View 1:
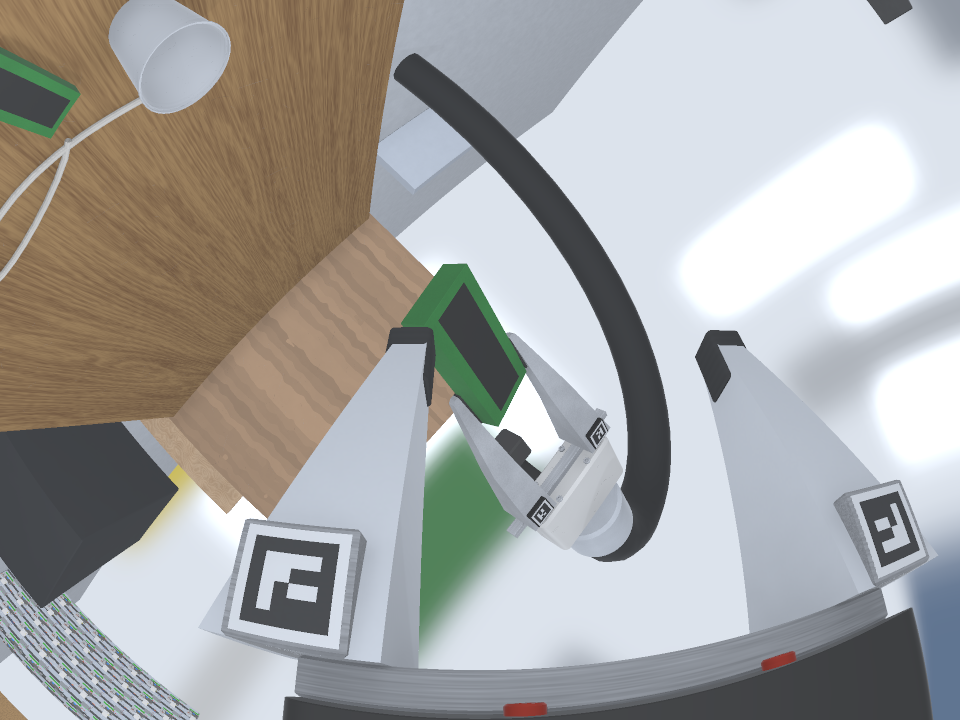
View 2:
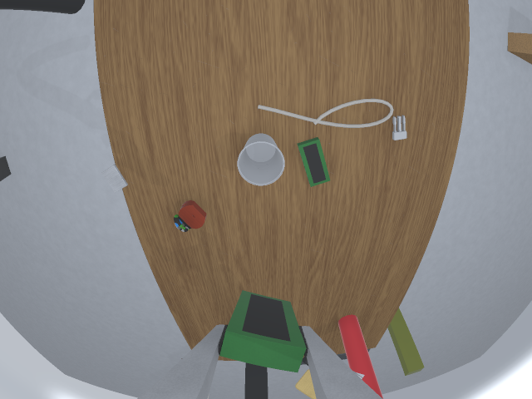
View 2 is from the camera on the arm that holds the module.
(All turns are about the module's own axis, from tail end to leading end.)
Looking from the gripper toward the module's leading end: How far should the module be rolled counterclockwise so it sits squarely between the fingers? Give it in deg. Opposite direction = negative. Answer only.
13
